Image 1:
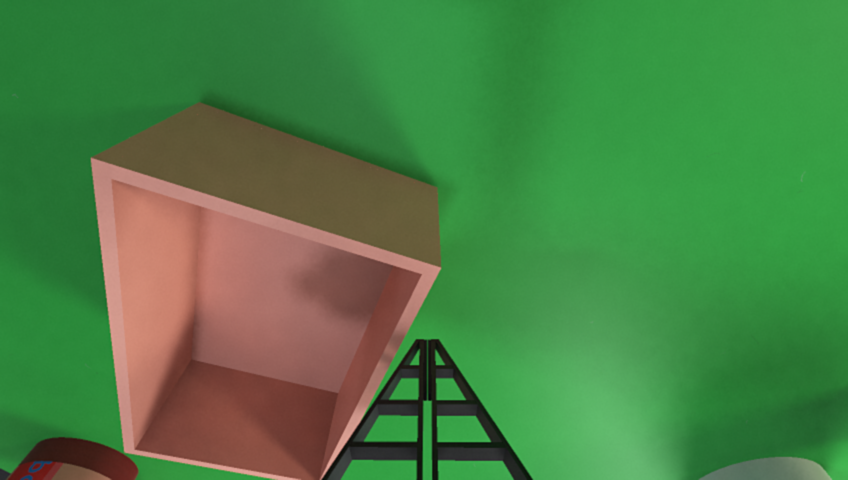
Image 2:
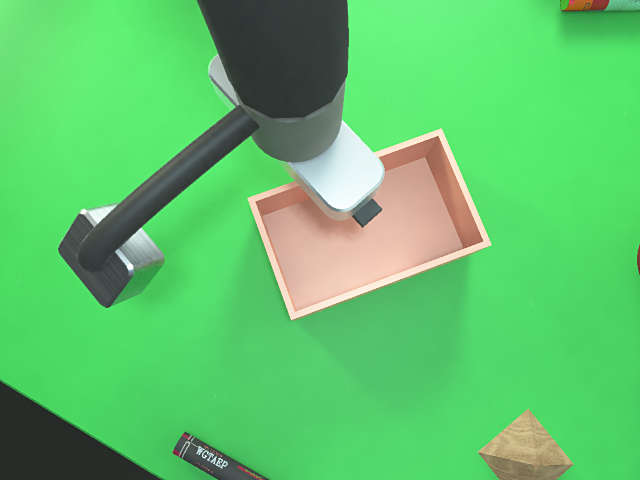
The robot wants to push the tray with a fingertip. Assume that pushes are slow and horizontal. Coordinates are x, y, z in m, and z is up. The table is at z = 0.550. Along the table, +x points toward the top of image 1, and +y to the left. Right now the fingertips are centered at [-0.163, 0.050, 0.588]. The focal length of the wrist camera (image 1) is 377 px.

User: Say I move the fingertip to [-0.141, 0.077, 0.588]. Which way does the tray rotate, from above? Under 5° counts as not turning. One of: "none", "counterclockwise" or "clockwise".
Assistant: counterclockwise

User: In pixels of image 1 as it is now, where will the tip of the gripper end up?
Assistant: [345, 295]

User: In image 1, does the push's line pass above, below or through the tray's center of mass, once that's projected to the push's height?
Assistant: Above it
